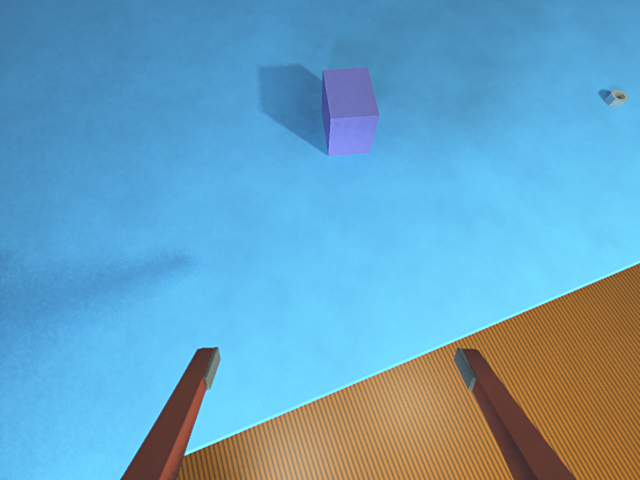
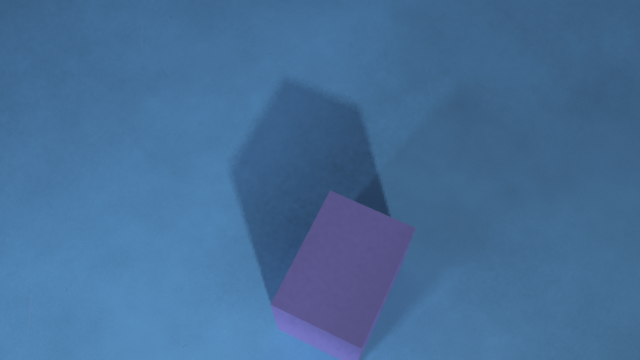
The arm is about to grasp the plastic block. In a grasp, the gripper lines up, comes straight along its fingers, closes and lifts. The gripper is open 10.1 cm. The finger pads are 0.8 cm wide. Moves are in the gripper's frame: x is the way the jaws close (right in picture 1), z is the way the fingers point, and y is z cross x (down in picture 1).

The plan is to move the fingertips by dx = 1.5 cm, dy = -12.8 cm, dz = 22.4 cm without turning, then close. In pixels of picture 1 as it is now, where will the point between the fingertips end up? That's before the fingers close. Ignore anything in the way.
(345, 51)

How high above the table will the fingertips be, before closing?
6.3 cm

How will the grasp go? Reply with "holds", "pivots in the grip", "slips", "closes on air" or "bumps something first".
closes on air

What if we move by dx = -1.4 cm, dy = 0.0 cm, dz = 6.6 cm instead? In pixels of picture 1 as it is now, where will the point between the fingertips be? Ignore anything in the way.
(308, 268)

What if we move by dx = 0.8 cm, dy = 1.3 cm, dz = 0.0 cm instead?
(353, 374)

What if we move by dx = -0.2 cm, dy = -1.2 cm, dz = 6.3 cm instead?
(329, 255)

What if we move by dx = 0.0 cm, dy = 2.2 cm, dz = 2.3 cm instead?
(333, 348)
